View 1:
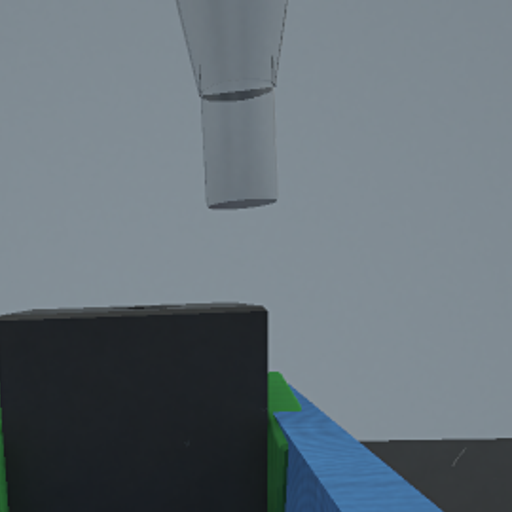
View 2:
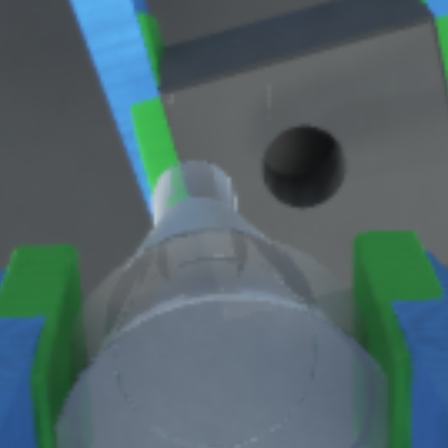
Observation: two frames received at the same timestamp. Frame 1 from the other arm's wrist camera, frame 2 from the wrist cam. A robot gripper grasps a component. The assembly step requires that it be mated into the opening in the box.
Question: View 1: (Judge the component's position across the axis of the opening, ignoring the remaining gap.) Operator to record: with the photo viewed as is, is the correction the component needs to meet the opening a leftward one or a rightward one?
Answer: Leftward
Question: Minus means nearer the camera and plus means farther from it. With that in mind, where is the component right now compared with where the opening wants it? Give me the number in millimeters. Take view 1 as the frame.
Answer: -2.3 mm
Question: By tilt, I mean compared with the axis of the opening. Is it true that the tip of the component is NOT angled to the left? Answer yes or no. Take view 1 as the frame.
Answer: yes
